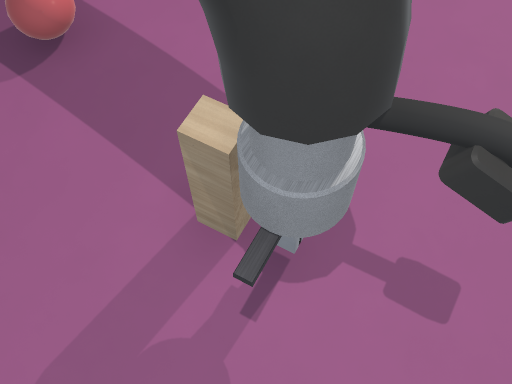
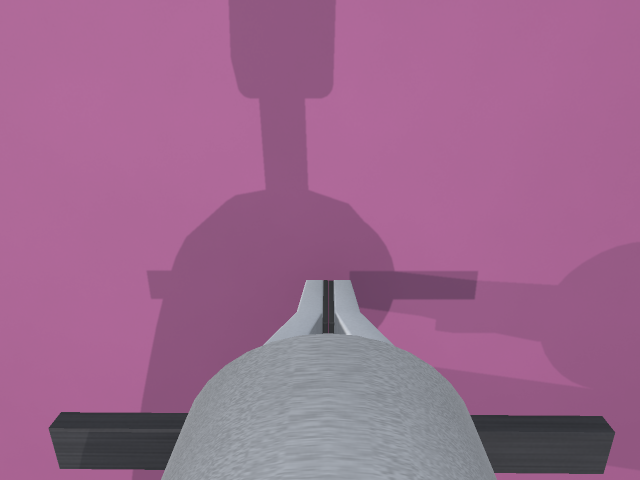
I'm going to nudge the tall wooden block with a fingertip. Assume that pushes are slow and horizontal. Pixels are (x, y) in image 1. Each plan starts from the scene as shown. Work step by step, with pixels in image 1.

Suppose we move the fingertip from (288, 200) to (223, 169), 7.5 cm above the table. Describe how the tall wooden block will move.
Center of mass: (221, 176)
The push is 7.5 cm up, and the edge of the base is 1.7 cm past the center of mass.
Tipping takes table friction over about 0.2, and most tables have more.
Answer: It starts to tip over.

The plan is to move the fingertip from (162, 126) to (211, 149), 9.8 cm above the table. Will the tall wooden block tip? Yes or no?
Center of mass: (221, 176)
The push is 9.8 cm up, and the edge of the base is 1.7 cm past the center of mass.
Tipping takes table friction over about 0.2, and most tables have more.
Answer: Yes
